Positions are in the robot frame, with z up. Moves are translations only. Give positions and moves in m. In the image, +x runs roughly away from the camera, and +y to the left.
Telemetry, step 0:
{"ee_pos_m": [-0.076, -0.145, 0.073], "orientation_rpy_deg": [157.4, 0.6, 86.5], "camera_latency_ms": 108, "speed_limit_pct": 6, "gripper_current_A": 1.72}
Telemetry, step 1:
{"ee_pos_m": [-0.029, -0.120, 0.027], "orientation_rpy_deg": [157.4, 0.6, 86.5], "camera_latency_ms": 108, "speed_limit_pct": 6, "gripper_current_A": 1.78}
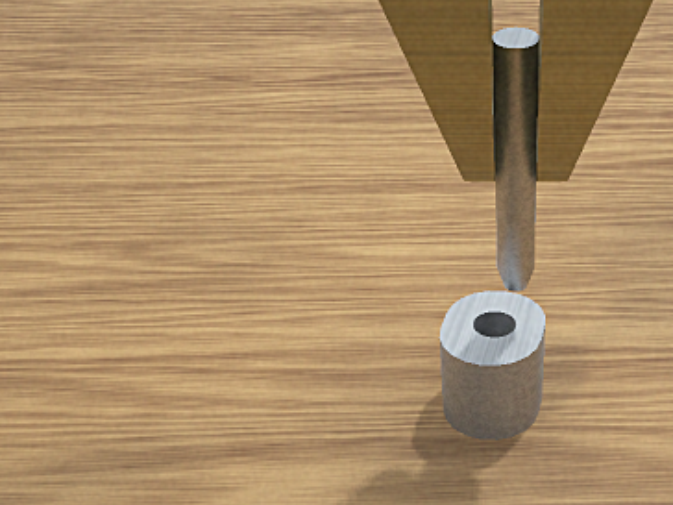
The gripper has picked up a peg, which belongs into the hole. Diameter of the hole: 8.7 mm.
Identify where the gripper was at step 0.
[-0.076, -0.145, 0.073]
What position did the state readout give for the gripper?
[-0.029, -0.120, 0.027]
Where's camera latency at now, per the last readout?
108 ms
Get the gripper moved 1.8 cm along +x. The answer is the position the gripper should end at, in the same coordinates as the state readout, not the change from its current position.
[-0.011, -0.120, 0.027]
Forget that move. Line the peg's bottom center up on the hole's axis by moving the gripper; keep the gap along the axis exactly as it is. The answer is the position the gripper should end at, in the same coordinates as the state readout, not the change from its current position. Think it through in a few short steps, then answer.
Now at [-0.029, -0.120, 0.027]
Move by [-0.002, 0.004, 0.000]
x: -0.029 - 0.002 = -0.031
y: -0.120 + 0.004 = -0.116
z: 0.027 + 0.000 = 0.027
=> [-0.031, -0.116, 0.027]
